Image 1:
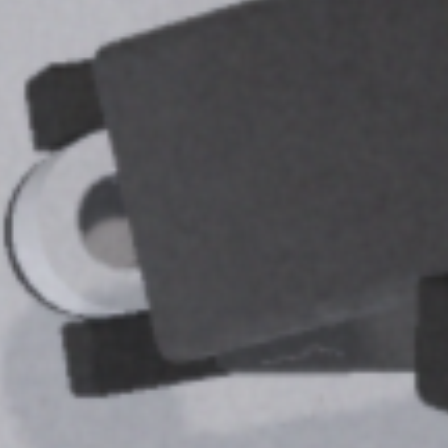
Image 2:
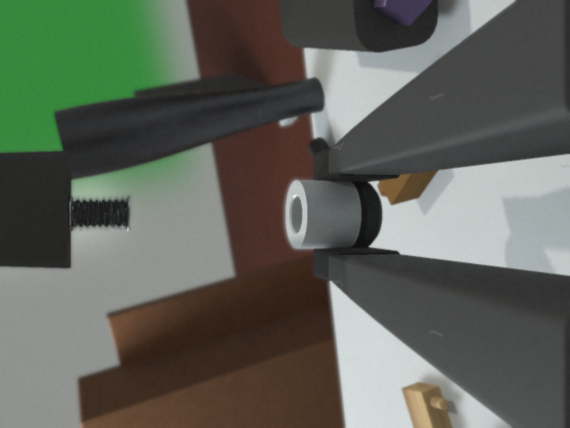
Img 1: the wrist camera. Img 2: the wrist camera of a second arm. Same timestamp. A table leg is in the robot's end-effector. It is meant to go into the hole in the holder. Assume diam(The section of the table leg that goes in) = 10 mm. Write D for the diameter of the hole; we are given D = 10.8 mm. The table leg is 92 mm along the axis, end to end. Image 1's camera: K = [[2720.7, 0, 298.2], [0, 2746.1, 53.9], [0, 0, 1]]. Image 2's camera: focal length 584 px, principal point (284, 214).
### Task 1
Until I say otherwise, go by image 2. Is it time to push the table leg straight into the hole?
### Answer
Yes. It's lined up and straight, so push it straight in.
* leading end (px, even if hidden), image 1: (233, 183)
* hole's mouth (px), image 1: (127, 219)
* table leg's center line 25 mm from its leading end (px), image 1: (308, 161)
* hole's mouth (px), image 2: (295, 214)
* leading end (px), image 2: (130, 213)
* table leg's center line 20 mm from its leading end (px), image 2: (49, 213)
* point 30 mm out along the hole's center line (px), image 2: (192, 214)
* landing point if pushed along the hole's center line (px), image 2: (295, 213)
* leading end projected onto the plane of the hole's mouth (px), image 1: (128, 217)
